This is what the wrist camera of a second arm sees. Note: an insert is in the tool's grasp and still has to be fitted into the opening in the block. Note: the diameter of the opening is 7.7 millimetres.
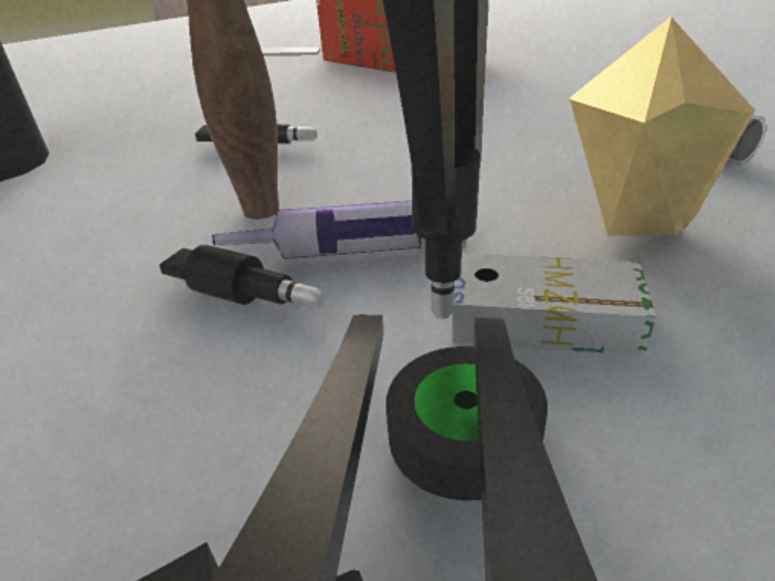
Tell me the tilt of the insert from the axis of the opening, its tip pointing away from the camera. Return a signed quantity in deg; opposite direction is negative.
-2.0
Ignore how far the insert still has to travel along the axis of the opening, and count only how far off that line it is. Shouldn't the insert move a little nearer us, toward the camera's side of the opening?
No
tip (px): (442, 314)
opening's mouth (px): (486, 274)
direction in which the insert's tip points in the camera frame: [-0.01, 0.81, 0.59]
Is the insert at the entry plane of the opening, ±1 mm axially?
yes
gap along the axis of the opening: 0.2 mm
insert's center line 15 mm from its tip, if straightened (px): (441, 271)
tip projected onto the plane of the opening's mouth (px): (442, 314)
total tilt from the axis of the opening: 2.3°
